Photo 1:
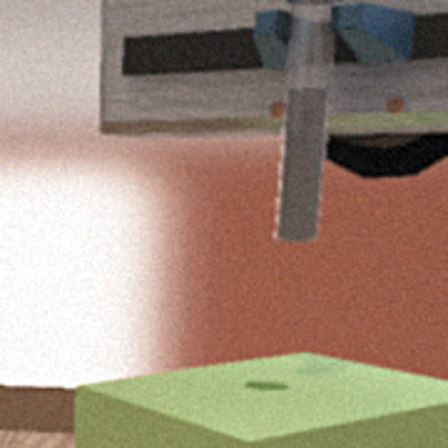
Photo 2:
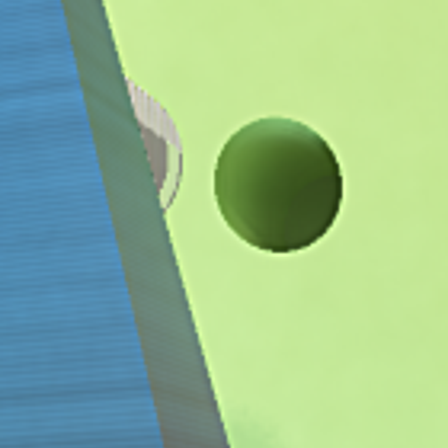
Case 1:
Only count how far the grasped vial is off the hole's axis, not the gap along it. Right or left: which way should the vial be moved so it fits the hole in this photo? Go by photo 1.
left
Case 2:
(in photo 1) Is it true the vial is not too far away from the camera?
No
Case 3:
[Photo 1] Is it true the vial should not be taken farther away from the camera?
Yes
